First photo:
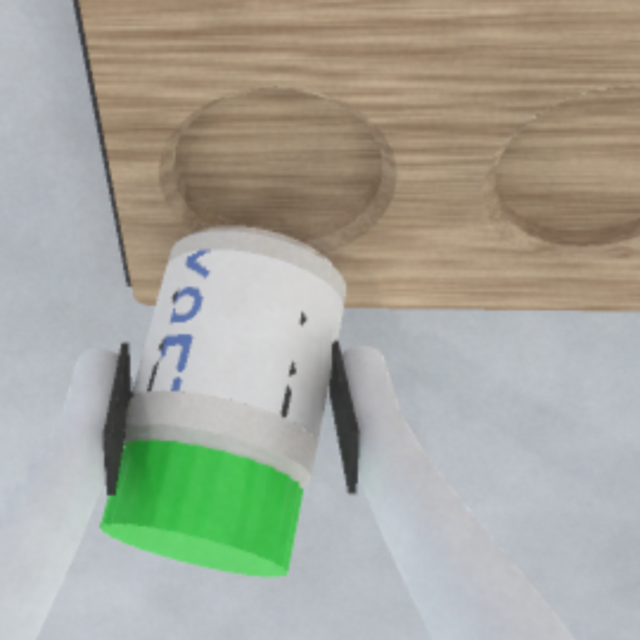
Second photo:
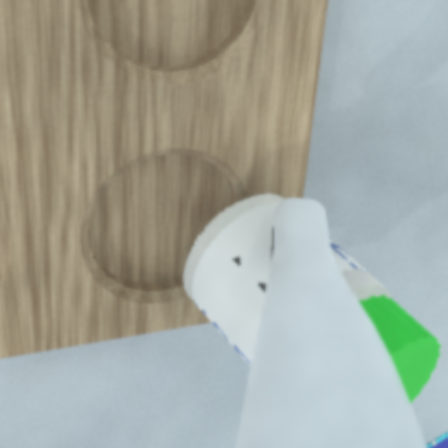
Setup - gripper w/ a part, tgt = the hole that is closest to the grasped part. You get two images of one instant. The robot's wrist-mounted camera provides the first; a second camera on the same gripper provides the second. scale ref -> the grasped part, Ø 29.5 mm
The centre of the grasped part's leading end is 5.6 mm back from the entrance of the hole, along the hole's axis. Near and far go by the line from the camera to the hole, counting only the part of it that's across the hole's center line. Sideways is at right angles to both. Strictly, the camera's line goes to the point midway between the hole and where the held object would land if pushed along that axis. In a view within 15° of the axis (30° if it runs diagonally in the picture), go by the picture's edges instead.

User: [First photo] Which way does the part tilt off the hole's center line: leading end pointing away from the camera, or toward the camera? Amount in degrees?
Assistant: Toward, 17°
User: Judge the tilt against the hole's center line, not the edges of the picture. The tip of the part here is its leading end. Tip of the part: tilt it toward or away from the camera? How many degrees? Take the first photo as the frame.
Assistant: Away, 17°
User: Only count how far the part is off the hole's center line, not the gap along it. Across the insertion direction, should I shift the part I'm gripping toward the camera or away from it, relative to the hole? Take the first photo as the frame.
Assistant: I should shift it toward the camera.
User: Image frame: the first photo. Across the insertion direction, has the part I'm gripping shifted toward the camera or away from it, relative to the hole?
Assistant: It has shifted away from the camera.
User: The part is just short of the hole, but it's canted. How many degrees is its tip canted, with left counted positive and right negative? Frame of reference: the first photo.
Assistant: -10°
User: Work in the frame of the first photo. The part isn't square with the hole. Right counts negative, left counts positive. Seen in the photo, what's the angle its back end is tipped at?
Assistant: 10°
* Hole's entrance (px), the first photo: (276, 181)
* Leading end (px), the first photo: (259, 264)
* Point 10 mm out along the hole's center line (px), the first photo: (275, 226)
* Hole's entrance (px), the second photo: (168, 229)
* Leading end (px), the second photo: (236, 245)
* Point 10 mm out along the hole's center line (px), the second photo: (183, 252)
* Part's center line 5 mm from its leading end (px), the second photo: (249, 259)
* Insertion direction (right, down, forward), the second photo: [-0.40, -0.44, 0.80]
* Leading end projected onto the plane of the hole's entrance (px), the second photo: (226, 233)
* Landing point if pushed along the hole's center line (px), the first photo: (260, 239)
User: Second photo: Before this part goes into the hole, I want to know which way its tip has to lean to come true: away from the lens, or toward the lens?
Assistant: Away from the lens
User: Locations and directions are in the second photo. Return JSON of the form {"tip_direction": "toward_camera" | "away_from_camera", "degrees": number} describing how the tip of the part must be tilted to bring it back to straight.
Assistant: {"tip_direction": "away_from_camera", "degrees": 18}
